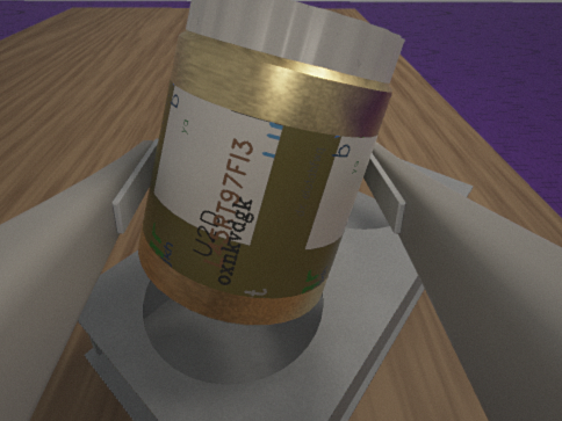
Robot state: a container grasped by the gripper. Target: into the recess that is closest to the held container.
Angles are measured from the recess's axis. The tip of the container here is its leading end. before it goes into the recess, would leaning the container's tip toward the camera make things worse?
yes

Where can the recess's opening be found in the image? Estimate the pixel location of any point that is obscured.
(234,290)

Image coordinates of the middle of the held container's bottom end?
(232,259)

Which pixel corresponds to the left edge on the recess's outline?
(144,298)

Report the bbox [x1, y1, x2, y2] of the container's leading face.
[143, 216, 315, 325]

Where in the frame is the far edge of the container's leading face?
(225,217)

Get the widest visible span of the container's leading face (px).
176 px

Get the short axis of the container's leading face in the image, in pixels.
102 px

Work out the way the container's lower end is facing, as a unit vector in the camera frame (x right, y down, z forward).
[-0.25, 0.93, 0.26]

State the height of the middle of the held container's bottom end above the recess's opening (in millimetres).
16.4 mm

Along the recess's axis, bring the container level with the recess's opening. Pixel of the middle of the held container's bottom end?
(234,290)
